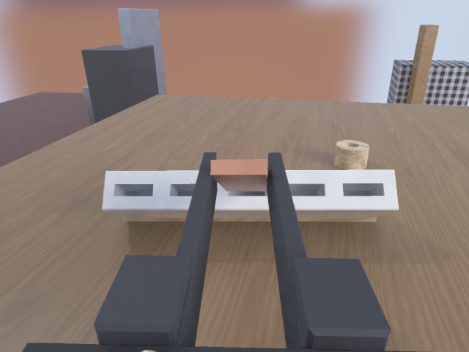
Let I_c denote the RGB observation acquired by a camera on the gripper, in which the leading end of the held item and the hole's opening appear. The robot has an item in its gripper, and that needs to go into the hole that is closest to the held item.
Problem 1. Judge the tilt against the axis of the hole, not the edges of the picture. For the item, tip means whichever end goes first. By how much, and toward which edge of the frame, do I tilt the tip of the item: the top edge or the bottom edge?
4.3° toward the bottom edge

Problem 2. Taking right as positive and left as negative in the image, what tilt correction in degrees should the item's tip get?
-3.4°

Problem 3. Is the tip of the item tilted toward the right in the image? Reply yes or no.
yes

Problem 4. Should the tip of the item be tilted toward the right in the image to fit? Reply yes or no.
no
